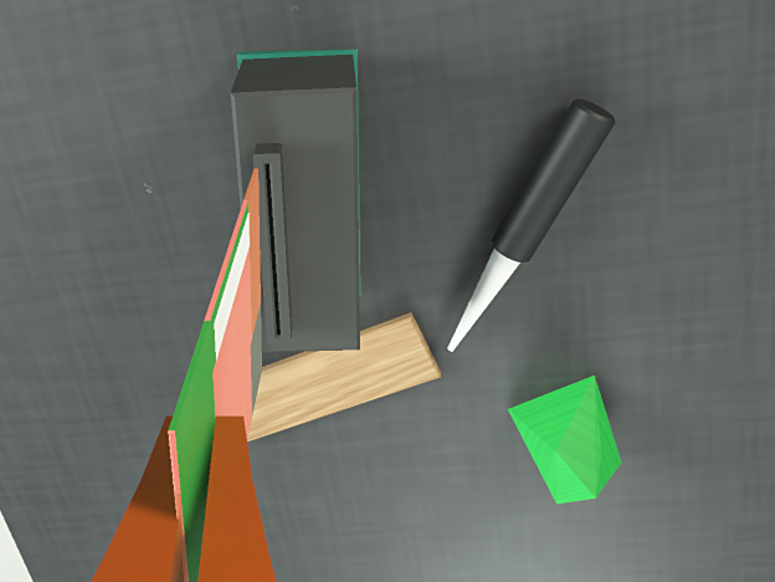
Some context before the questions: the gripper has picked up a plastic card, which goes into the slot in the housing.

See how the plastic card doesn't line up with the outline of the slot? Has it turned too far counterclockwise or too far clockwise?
clockwise

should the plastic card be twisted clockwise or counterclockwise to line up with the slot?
counterclockwise

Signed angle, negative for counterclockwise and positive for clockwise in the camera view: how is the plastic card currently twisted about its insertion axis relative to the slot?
4°

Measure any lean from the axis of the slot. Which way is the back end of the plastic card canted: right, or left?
It's canted left.

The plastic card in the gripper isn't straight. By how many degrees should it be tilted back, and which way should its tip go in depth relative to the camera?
5°, tip away from the camera

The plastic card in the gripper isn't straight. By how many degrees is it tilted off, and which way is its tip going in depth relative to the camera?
5°, tip toward the camera

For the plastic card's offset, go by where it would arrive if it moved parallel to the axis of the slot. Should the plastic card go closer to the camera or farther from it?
Farther

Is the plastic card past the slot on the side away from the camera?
No

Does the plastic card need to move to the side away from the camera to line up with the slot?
Yes

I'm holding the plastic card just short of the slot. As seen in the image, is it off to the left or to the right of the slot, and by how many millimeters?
To the left, 3.0 mm
